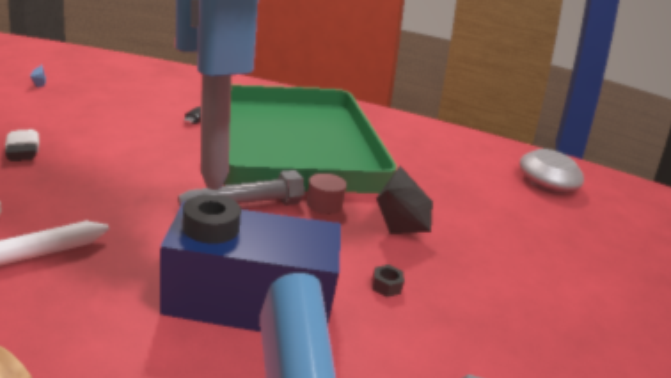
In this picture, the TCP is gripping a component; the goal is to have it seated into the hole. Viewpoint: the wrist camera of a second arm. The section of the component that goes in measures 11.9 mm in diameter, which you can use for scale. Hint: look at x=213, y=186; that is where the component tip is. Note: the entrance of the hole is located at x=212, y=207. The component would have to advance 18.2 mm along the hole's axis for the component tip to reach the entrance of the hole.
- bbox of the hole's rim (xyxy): [198, 200, 226, 215]
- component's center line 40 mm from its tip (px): x=216, y=94
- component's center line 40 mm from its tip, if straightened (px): x=218, y=96
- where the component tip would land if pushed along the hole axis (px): x=211, y=223
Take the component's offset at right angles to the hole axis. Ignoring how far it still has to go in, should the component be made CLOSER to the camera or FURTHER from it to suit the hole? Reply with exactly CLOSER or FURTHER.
FURTHER
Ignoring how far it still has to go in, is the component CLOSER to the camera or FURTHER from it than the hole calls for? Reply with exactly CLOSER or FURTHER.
CLOSER
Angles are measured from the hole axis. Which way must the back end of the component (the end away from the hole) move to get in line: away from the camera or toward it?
Toward it
